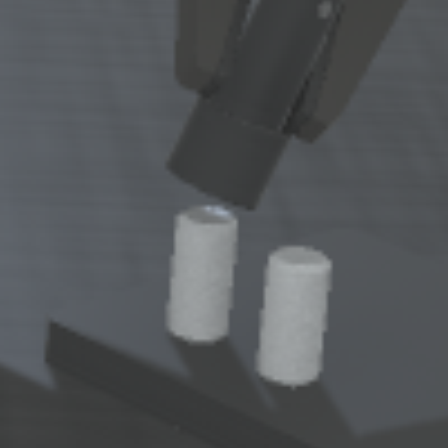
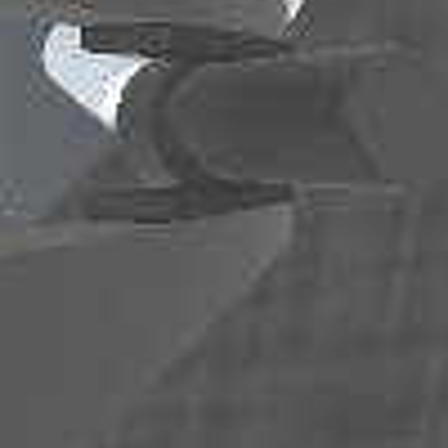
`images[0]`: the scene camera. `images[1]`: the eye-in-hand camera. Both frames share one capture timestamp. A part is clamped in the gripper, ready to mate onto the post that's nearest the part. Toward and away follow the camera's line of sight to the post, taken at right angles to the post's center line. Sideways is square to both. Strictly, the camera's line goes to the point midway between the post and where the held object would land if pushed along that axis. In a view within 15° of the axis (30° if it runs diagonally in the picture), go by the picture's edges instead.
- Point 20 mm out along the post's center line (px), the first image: [220, 86]
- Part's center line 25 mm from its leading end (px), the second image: [277, 121]
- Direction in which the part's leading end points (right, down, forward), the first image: [-0.42, 0.90, 0.14]
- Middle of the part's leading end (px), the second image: [180, 122]
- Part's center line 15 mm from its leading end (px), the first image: [255, 95]
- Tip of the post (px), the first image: [208, 215]

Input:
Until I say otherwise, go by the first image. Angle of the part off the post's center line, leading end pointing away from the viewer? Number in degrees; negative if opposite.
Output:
-12.1

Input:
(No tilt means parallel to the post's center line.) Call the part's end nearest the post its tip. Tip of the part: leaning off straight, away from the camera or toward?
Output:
Toward
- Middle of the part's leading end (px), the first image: [210, 187]
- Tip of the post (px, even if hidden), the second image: [146, 104]
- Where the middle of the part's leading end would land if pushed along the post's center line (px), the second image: [158, 106]

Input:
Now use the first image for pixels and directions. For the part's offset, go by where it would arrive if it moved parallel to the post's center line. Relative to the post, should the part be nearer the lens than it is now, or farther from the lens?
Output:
Farther

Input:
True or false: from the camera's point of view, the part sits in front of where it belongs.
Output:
True
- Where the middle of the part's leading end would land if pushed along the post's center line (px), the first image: [207, 219]
